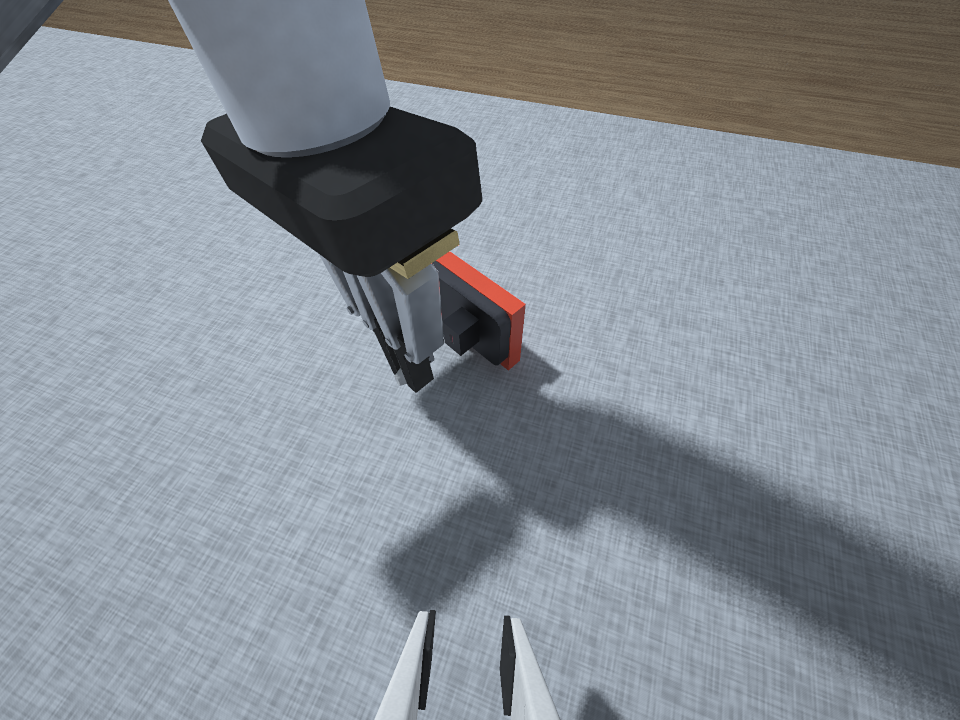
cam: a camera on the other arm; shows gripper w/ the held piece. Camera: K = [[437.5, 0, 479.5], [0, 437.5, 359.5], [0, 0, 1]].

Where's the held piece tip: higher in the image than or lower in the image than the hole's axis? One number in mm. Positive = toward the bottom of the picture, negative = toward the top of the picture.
1
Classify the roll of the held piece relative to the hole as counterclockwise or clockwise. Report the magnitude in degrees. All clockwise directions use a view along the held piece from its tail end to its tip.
Can't tell exactly from this view: somewhere between 10 degrees clockwise and 23 degrees counterclockwise. I'd look again from closer, or from another side.
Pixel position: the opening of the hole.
[451, 339]
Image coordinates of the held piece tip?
[432, 354]
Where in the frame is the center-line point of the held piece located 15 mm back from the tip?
[411, 370]
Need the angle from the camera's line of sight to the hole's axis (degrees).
68
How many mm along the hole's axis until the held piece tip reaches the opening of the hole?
15 mm
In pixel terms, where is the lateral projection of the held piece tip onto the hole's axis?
[432, 353]
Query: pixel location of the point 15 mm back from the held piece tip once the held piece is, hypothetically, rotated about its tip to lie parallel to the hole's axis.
[412, 370]
